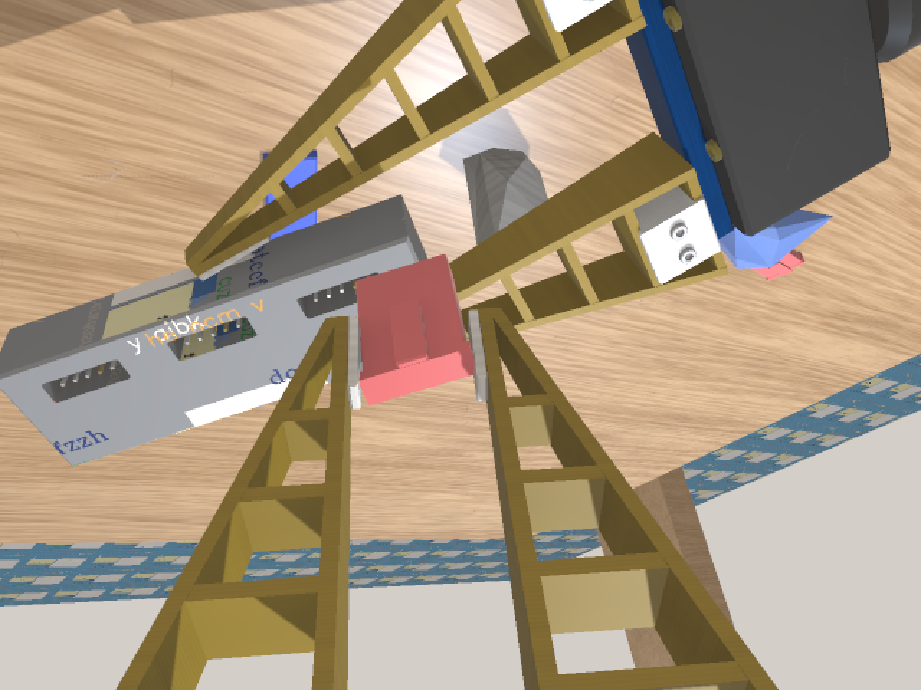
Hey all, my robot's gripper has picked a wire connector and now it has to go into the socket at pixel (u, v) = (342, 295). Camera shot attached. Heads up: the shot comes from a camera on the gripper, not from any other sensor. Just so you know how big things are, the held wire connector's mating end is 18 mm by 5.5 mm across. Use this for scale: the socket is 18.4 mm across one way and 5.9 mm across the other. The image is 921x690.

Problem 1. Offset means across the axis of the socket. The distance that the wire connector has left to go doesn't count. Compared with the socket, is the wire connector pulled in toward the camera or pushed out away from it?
Pulled in
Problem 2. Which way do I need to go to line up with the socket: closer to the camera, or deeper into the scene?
Deeper into the scene.
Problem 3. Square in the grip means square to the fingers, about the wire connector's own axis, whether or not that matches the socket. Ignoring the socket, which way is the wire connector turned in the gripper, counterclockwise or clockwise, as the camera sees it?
It's turned counterclockwise in the gripper.
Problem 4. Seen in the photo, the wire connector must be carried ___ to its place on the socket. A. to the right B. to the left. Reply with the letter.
B
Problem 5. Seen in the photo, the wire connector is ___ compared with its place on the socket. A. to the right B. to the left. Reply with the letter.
A
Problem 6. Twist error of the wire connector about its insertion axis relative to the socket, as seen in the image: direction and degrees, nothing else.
clockwise 2°
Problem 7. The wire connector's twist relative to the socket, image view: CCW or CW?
CW
